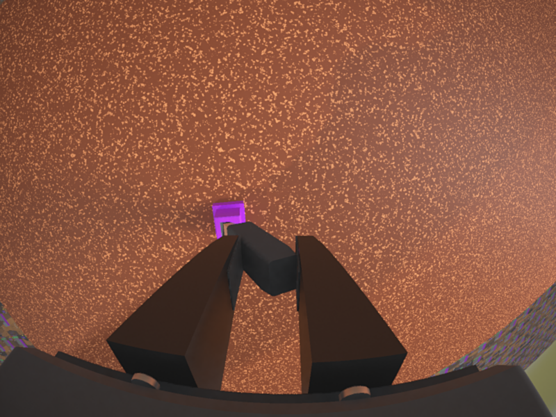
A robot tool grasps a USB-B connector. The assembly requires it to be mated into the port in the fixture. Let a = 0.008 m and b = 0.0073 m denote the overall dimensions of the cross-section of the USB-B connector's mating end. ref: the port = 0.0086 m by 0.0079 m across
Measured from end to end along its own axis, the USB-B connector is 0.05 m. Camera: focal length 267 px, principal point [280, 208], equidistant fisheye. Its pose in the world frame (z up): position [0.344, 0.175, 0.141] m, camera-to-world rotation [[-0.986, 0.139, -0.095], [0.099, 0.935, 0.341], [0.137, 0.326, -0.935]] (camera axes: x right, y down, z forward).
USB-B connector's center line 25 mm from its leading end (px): [252, 248]
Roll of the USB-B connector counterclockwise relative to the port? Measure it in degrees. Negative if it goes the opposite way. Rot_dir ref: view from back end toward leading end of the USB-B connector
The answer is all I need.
-2
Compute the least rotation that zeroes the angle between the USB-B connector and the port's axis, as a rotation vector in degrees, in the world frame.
[-3, 21, 0]
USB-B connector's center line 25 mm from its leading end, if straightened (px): [229, 257]
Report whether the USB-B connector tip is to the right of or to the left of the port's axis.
right
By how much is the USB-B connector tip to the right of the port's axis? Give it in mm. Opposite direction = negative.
1.5
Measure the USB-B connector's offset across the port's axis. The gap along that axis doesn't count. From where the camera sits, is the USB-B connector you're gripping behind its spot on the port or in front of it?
In front
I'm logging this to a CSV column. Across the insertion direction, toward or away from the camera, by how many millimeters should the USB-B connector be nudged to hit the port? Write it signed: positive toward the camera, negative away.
-3.4
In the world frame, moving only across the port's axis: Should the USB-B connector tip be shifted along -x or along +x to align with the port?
+x
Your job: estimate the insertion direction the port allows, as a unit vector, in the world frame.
[0.00, 0.00, -1.00]
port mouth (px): [228, 229]
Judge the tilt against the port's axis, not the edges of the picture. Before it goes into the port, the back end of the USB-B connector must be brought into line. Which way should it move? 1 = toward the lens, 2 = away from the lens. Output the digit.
2
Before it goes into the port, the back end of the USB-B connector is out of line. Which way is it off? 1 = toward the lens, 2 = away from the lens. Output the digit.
1
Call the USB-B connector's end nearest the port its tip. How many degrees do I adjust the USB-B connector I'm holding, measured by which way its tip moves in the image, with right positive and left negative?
20°
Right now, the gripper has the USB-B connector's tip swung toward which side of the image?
Left
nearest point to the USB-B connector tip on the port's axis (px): [227, 236]
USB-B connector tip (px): [231, 230]
